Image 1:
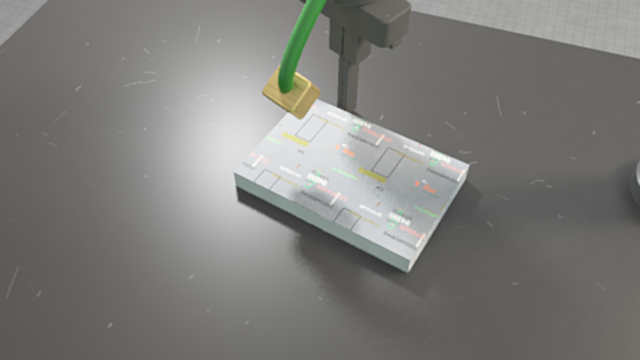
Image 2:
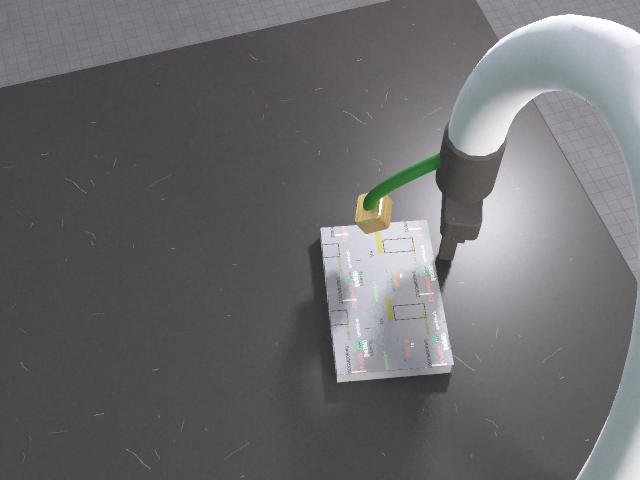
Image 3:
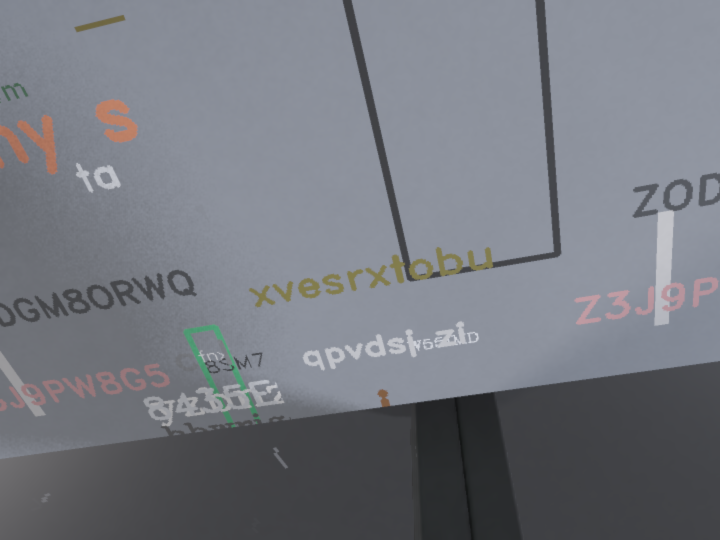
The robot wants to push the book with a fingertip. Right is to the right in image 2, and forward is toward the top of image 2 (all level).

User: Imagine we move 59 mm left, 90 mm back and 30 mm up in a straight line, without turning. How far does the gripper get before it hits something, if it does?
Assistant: About 15 mm
